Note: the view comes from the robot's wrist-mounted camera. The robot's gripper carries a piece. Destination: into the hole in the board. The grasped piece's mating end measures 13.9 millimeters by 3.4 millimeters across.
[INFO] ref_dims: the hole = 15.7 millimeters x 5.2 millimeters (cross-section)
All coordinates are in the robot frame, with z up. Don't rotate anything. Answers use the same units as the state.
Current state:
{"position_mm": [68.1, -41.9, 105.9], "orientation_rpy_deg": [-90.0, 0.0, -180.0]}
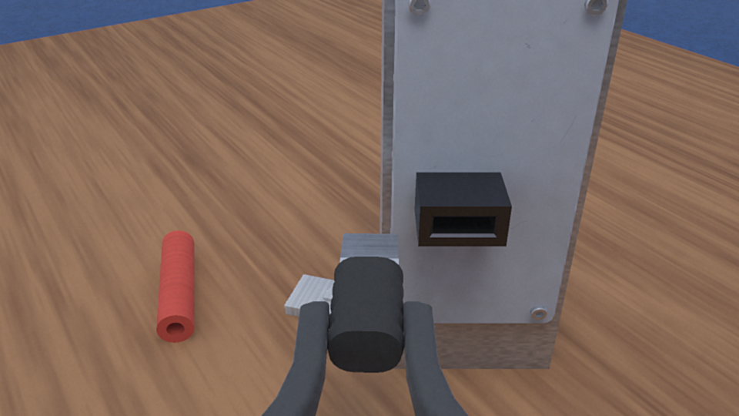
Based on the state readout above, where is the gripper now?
[68.1, -41.9, 105.9]

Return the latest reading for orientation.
[-90.0, 0.0, -180.0]
